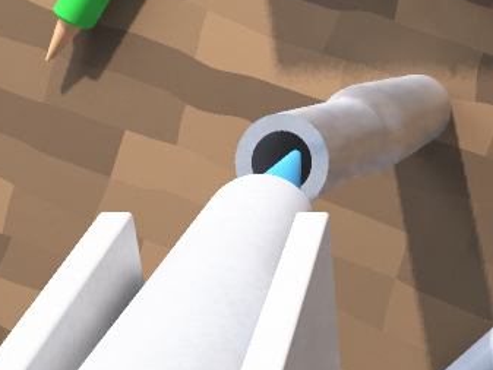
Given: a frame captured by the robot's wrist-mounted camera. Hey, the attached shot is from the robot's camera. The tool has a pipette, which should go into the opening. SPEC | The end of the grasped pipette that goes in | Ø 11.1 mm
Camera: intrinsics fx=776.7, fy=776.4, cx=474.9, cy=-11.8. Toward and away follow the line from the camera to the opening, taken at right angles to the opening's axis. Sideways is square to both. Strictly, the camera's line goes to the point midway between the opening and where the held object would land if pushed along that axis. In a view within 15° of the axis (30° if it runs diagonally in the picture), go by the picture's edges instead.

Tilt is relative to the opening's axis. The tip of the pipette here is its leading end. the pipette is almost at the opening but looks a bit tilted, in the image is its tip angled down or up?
its tip is angled up.
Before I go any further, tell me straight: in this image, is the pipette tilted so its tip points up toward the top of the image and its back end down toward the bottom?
Yes
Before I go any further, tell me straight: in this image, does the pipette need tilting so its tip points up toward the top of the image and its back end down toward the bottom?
No
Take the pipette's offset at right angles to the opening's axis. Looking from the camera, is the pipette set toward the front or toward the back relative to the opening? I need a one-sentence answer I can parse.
It is set toward the front.
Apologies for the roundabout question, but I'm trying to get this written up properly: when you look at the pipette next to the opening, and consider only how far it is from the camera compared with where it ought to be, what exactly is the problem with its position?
It's too close to the camera
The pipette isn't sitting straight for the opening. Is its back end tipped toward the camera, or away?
Toward
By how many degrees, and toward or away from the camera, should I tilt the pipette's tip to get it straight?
11 degrees, toward the camera.
